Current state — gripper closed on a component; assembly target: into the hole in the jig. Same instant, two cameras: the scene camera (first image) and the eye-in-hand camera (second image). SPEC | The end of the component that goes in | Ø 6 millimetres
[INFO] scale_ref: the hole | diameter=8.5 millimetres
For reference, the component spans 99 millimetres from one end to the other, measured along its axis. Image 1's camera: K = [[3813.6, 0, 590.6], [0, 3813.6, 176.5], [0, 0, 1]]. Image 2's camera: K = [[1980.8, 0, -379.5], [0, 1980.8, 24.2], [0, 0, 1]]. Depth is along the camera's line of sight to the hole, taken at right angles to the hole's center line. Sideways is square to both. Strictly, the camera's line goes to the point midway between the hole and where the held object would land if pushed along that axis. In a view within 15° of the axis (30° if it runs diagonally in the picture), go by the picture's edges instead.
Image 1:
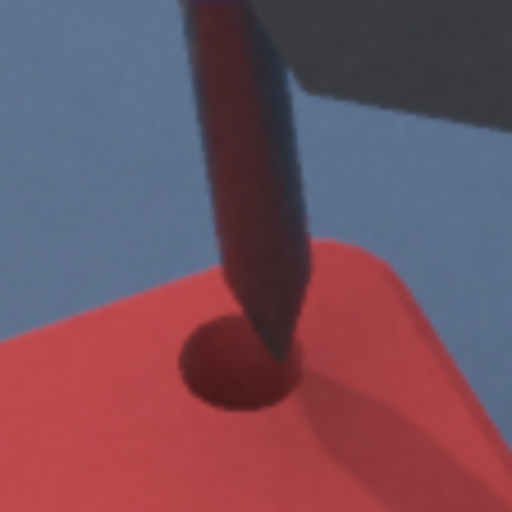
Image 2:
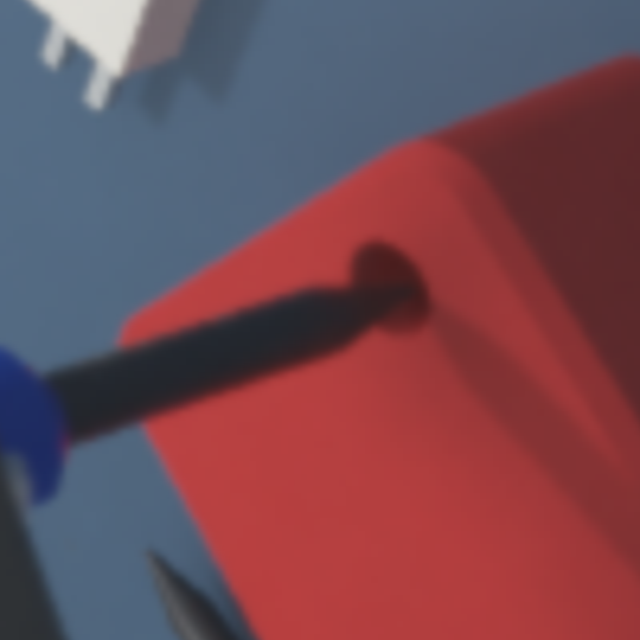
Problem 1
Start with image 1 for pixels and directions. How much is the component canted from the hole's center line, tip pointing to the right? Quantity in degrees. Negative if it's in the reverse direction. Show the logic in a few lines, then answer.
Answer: Tip at [280, 358]
30 mm back along its center line: [234, 36]
If it were straight, that would be at [285, 50]
The difference has a component of 51.3 px to the left
At about 16.47 px/mm, that's 51.3 / 16.47 = 3.1 mm
Its rear end leans asin(3.1 / 30) = 6° that way, so its tip points to the right
Answer: 6
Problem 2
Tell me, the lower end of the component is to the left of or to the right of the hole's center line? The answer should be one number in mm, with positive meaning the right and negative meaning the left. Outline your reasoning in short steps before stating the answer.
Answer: Tip at [280, 358], hole at [242, 362]
Gap along the axis ≈ 0.2 mm
Pushed straight in, it lands at [280, 360]
Its miss has a component of 38.6 px to the right
Scale that way ≈ 15.05 px/mm
Offset = 38.6 / 15.05 = 2.6 mm
Answer: 2.6
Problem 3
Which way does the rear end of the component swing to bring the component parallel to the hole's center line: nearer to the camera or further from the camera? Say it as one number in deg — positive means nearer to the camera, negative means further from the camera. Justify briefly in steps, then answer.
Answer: Tip at [280, 358]
30 mm back along its center line: [234, 36]
If it were straight, that would be at [285, 50]
The difference has a component of 15.6 px further from the camera
At about 11.93 px/mm, that's 15.6 / 11.93 = 1.3 mm
Its rear end leans asin(1.3 / 30) = 2° that way, so its tip points nearer to the camera
Answer: 2
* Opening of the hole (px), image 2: [388, 288]
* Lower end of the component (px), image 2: [411, 290]
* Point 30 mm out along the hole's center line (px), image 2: [121, 410]
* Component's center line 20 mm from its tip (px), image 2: [216, 356]
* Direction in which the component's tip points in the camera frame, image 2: [0.91, -0.21, 0.35]
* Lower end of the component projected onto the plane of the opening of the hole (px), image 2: [412, 289]
